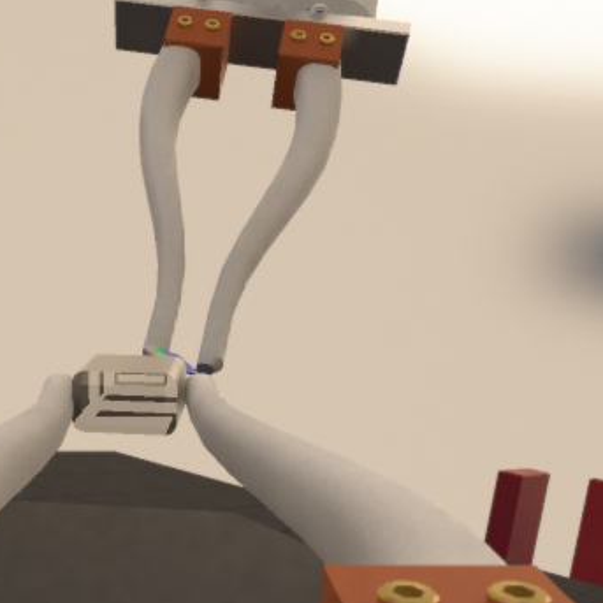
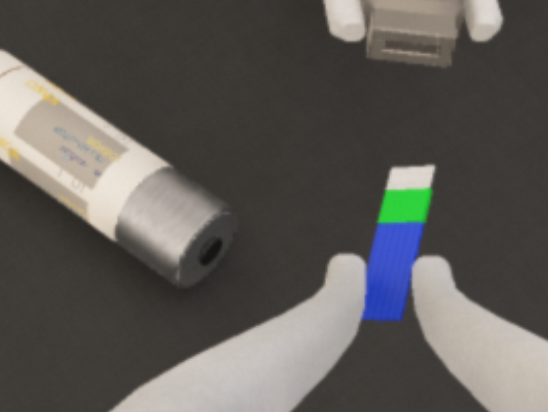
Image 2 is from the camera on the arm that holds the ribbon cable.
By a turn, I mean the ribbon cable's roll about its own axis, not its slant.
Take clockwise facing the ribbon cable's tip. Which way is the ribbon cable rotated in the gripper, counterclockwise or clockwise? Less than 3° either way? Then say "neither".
clockwise
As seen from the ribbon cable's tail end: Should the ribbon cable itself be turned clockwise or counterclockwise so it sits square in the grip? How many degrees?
clockwise, 30°
